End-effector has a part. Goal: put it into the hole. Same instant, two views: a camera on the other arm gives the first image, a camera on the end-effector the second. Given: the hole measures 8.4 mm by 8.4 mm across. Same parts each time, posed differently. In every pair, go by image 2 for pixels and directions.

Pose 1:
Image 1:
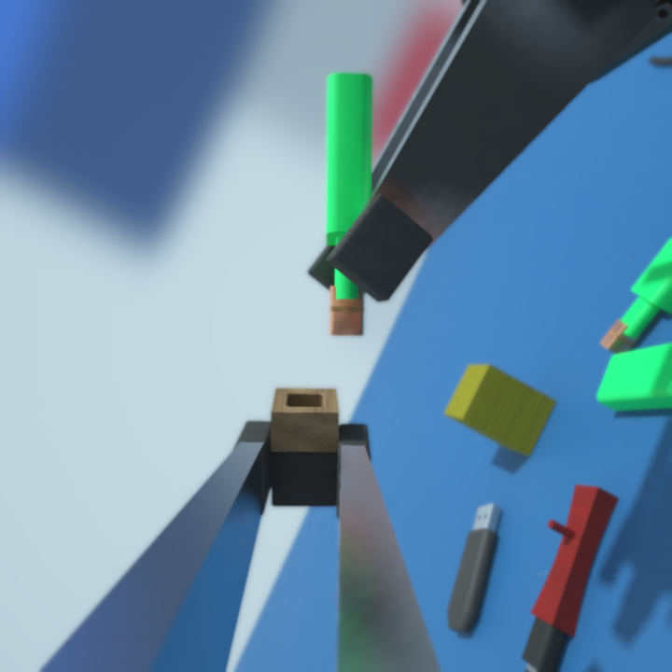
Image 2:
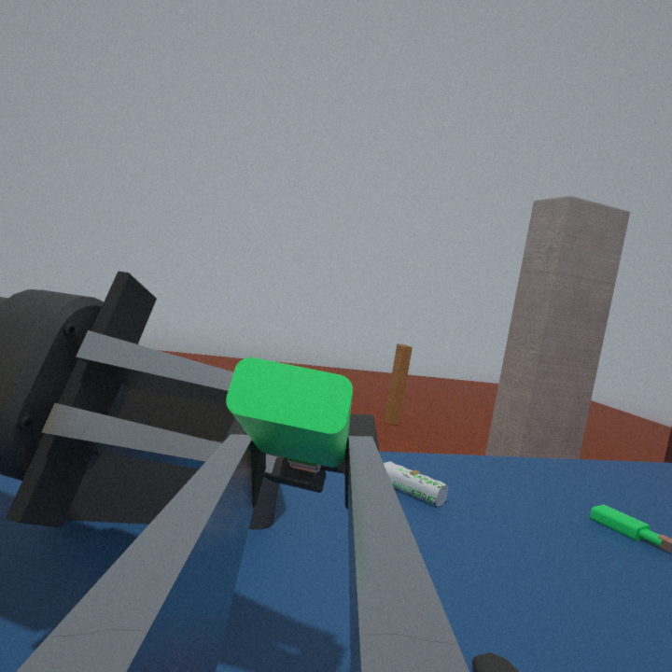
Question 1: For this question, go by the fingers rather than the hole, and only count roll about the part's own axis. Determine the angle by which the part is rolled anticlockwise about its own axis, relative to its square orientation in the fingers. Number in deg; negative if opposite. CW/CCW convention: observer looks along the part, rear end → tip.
-11
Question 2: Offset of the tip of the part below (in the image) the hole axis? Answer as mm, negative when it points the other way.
10
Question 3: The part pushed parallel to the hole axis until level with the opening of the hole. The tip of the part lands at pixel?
[321, 465]

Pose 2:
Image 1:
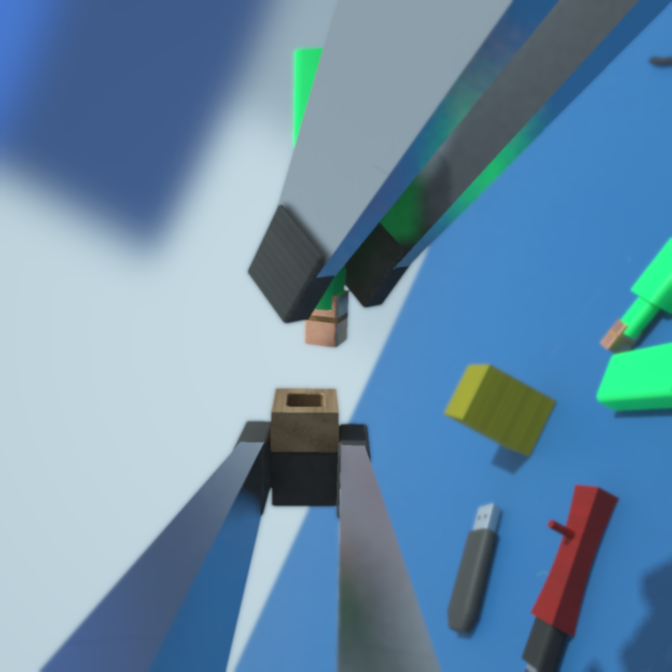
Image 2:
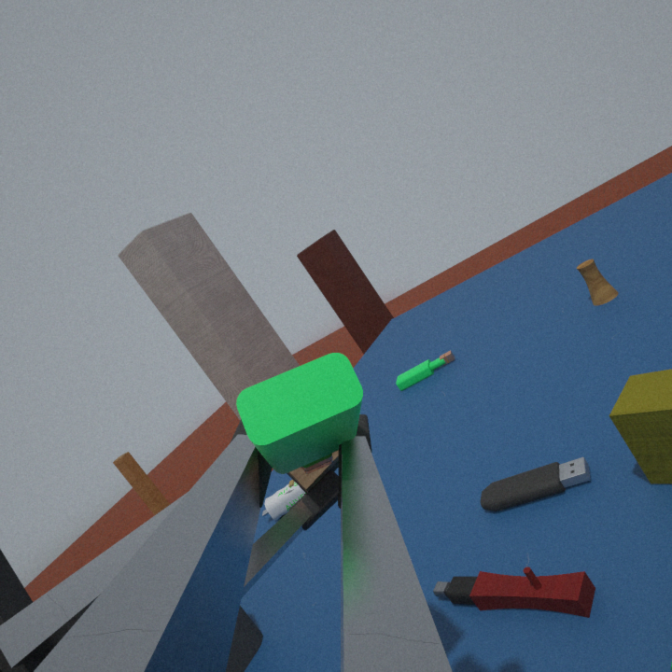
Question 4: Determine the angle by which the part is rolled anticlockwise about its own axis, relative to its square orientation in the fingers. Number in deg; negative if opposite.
25
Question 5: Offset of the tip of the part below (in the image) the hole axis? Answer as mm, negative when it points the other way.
3
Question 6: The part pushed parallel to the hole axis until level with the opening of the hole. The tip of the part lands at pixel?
[316, 463]

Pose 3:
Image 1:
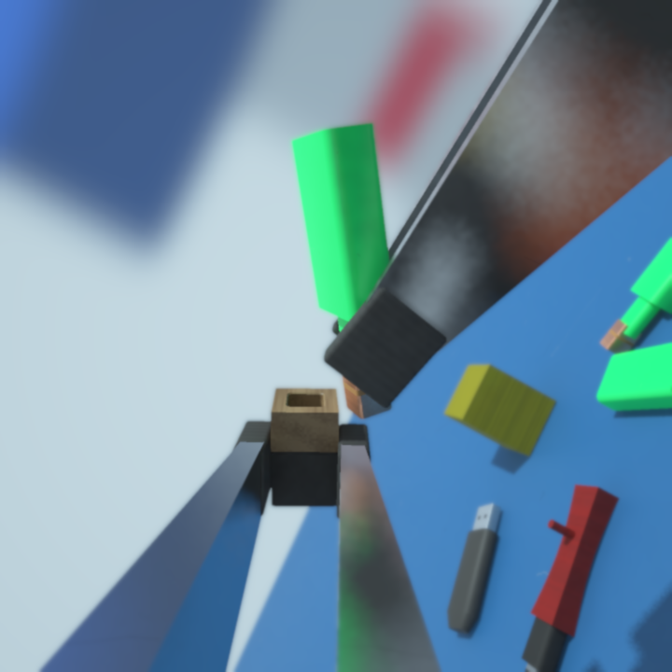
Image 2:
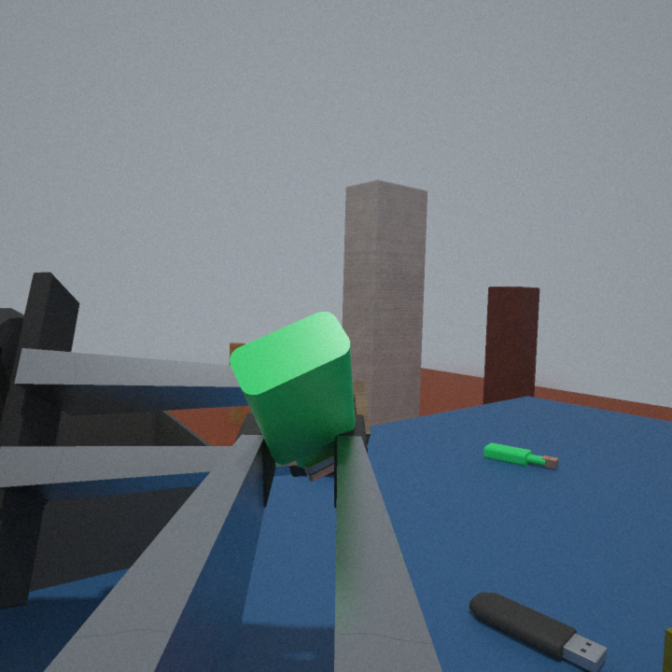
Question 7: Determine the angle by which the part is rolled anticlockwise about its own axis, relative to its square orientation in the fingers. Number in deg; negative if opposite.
27
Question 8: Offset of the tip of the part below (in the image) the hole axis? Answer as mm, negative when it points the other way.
15
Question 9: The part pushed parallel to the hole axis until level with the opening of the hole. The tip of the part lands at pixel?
[318, 463]

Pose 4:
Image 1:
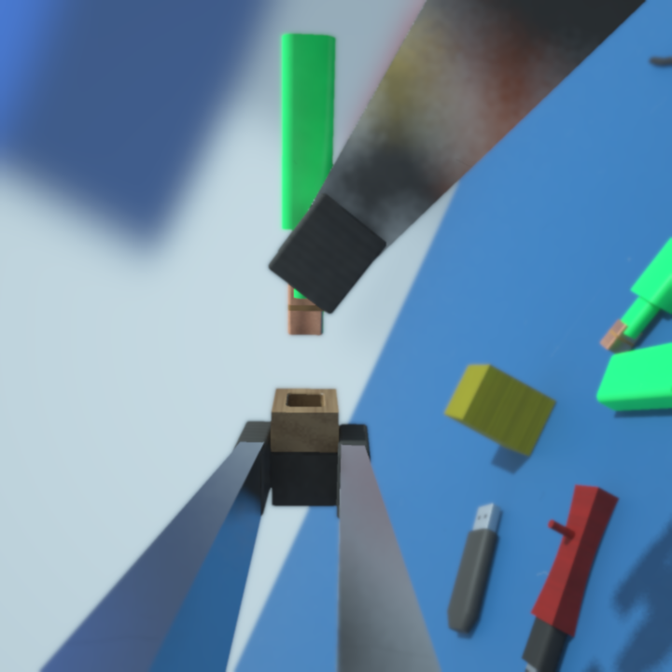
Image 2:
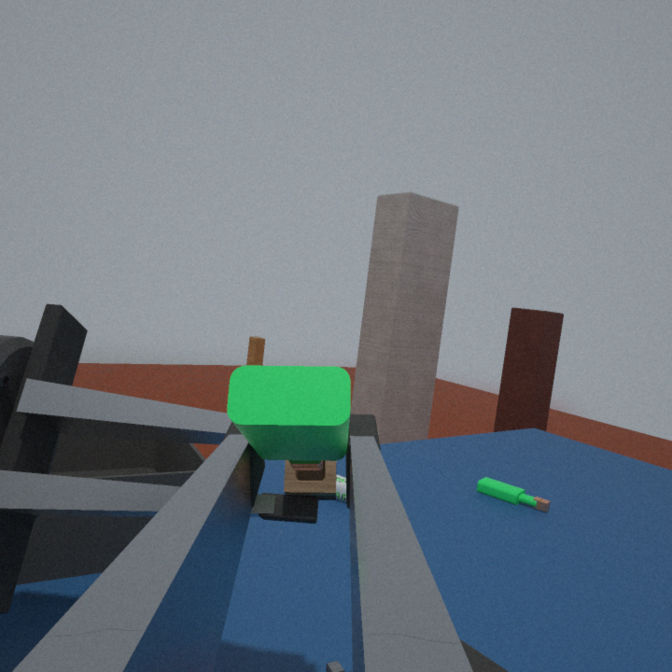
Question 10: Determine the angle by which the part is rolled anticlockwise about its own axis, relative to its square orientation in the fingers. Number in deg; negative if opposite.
0
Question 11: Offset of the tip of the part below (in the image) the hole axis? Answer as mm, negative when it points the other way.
0
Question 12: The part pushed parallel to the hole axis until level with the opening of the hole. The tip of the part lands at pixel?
[310, 465]
